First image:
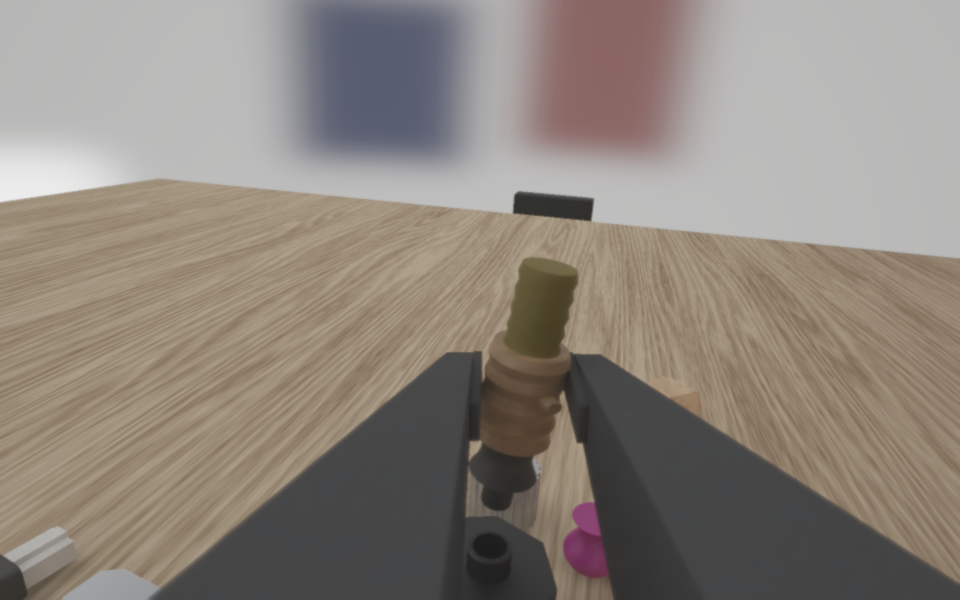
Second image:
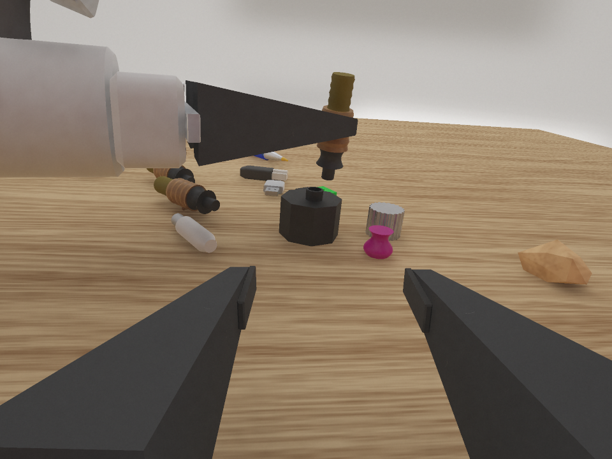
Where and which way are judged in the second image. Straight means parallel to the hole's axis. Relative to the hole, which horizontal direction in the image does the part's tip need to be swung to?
Right

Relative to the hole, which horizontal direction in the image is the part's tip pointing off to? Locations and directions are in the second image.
Left

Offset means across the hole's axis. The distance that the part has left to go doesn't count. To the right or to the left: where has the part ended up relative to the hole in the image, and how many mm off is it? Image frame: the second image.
To the right, 7.9 mm

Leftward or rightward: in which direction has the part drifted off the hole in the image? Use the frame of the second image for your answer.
Rightward

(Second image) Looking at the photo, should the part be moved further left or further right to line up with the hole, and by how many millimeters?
Further left, 7.9 mm

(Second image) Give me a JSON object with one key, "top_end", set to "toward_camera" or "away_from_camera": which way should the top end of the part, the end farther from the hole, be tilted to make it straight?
{"top_end": "away_from_camera"}

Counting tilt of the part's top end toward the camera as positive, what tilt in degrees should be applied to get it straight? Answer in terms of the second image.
-7°

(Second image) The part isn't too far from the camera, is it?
Yes, it is.

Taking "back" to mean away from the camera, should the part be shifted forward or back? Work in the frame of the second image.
forward
